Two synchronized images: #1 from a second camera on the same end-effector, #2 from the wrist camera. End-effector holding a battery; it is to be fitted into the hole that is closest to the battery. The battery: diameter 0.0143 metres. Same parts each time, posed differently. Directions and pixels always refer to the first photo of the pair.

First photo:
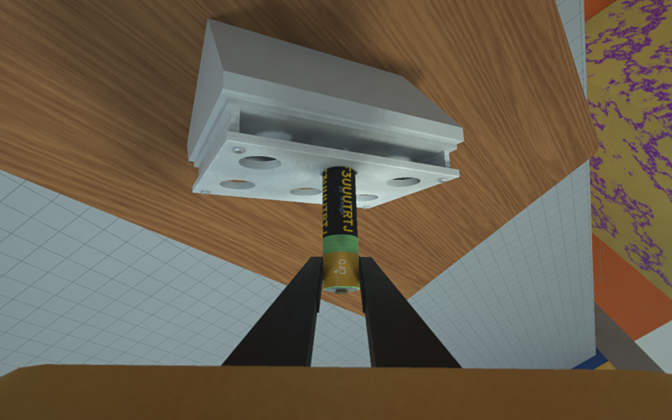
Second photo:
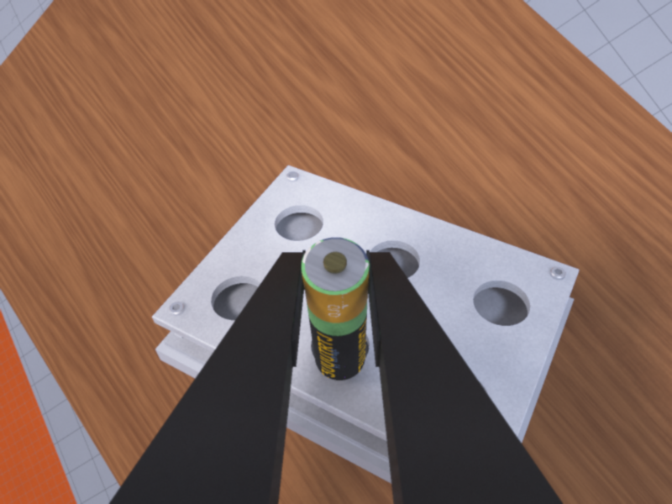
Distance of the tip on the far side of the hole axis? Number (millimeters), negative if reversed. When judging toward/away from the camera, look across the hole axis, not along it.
-5
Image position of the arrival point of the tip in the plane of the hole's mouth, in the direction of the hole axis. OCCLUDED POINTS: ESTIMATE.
(338, 170)
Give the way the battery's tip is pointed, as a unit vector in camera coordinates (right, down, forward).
[-0.02, -0.94, 0.33]

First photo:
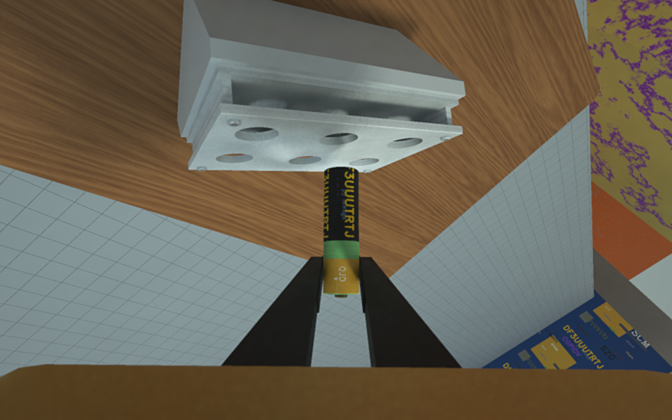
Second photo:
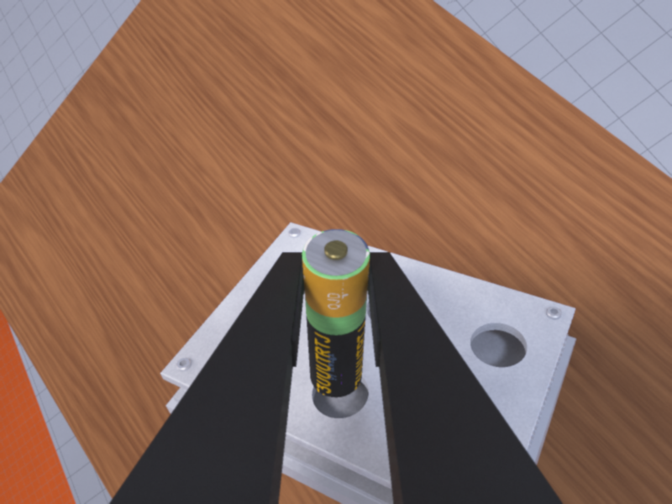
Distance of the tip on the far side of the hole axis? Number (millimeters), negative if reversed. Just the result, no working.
-4
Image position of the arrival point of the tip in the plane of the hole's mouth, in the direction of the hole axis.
(337, 137)
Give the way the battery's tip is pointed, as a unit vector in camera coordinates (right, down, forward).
[0.01, -0.98, 0.18]

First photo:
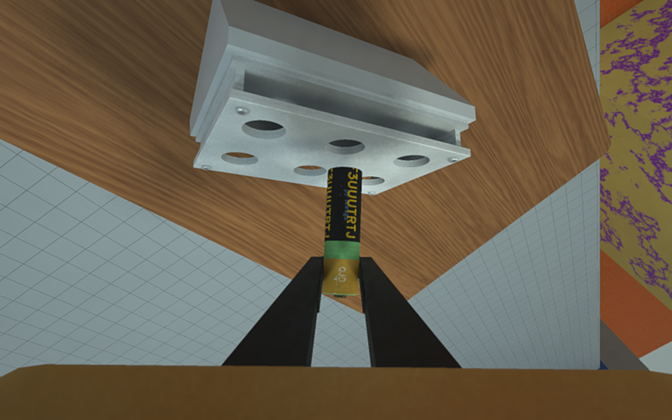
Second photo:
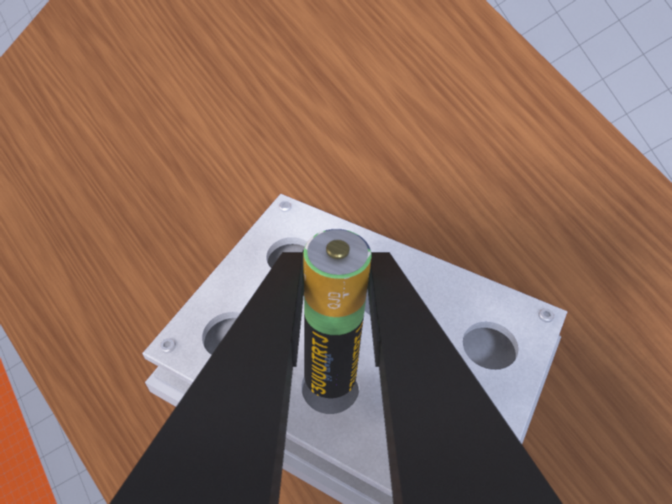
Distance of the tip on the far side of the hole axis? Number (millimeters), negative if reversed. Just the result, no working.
-2
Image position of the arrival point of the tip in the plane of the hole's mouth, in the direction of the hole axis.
(345, 145)
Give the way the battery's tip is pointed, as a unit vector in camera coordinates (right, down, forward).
[0.04, -0.99, 0.16]

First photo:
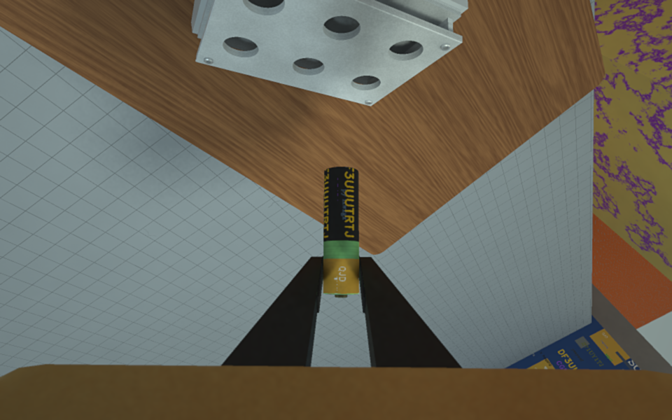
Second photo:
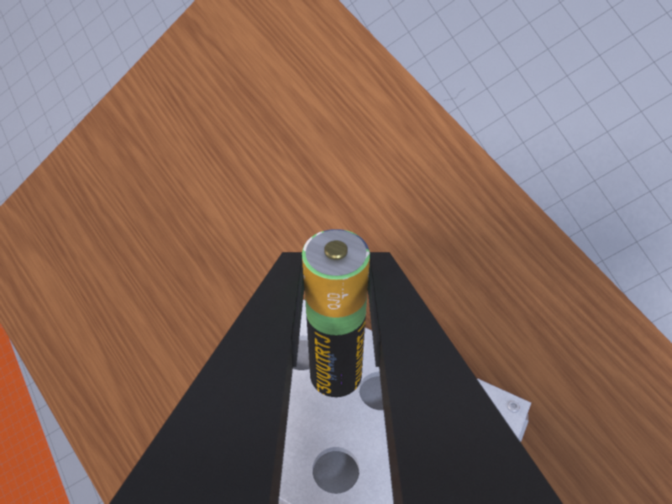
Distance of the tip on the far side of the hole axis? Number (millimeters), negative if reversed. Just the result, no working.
0
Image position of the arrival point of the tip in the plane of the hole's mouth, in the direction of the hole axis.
(341, 28)
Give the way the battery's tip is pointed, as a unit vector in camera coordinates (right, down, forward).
[0.01, -0.98, 0.18]

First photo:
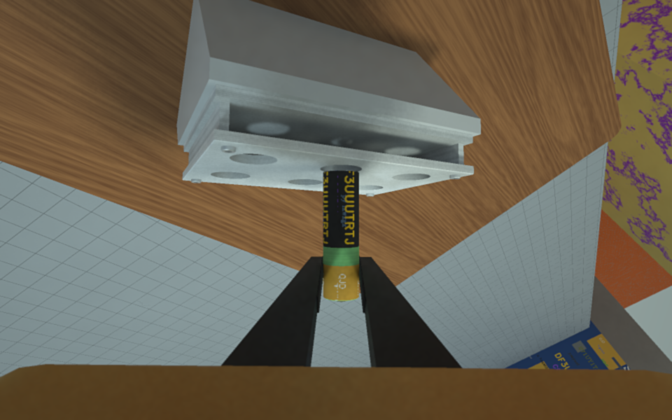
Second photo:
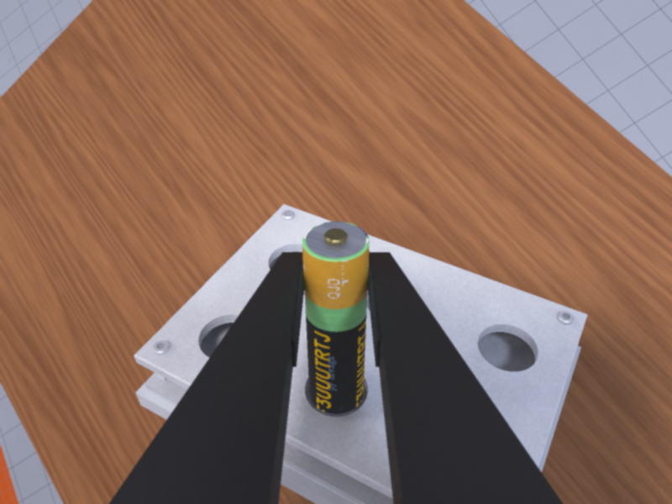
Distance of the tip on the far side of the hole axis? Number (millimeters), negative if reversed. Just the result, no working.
-2
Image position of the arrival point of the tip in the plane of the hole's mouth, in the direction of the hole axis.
(341, 168)
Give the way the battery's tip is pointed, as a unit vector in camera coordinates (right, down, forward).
[0.00, -1.00, -0.01]
